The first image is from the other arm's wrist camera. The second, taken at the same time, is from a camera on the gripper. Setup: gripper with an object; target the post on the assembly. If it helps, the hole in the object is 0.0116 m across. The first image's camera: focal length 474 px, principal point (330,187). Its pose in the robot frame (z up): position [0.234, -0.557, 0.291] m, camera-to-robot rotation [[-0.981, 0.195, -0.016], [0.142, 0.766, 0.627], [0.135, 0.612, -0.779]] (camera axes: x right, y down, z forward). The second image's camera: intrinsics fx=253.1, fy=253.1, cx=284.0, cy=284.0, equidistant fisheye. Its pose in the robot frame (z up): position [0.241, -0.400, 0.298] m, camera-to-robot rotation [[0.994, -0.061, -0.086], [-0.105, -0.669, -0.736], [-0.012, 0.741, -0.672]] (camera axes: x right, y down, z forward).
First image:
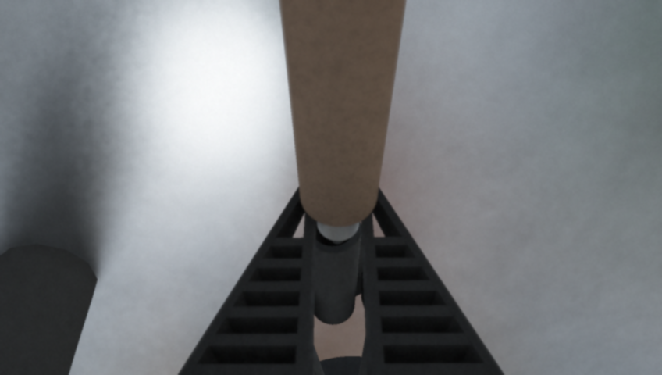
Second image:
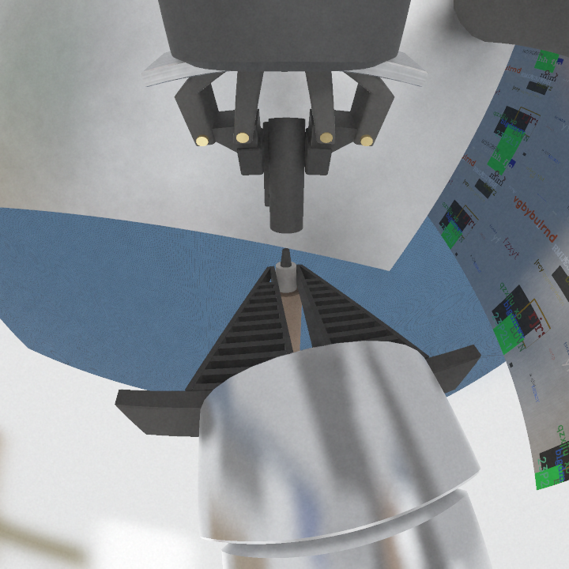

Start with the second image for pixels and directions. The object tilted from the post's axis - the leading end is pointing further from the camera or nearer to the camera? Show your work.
If it were straight, the object would be seen about 73° from end-on
It's seen about 70° from end-on
Its rear end leans 73 - 70 = 3° nearer to the camera, so its leading end points further from the camera
Answer: Further
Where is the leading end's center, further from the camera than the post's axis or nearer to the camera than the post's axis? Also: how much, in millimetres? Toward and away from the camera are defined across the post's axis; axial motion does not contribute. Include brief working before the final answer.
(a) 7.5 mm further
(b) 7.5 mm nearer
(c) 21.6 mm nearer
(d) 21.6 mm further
The second image: leading end at (286,227), post at (285,249)
The first image: leading end at (332,227), post at (337,238)
Let g be the gap along the axis, d the offset away from the second image's camera, and s the offset to the right in the second image
s ≈ 0.3 mm
In the second image it looks 10.3 mm out along the axis: 0.93 g + 0.37 d = 10.3
In the first image it looks -2.8 mm out along the axis: 0.46 g - 0.88 d + 0.14 s = -2.8
Solving: g = 8.1 mm, d = 7.5 mm
Answer: a
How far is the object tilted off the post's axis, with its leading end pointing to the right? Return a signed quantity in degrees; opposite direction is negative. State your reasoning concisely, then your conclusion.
Leading end at (286,227)
50 mm back along its center line: (286,120)
If it were straight, that would be at (286,121)
The difference has a component of 0.6 px to the right
At about 2.35 px/mm, that's 0.6 / 2.35 = 0.3 mm
Its rear end leans asin(0.3 / 50) = 0° that way
Answer: 0
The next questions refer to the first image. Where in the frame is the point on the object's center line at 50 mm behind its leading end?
(333,302)
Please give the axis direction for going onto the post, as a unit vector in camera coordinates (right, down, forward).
[0.00, -0.55, -0.84]
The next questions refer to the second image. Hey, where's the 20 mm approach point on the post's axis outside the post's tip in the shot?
(285,206)
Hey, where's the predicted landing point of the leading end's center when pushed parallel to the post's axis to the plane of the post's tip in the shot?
(286,243)
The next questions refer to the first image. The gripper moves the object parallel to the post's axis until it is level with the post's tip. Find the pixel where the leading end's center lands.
(332,212)
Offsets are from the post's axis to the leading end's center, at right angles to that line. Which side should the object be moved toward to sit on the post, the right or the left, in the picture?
right
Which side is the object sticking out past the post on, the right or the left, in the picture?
left
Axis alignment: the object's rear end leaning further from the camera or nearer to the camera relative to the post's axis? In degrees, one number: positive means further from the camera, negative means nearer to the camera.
-3
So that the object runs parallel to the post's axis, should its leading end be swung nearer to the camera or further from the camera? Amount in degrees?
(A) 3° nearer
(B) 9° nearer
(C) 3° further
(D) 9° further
A
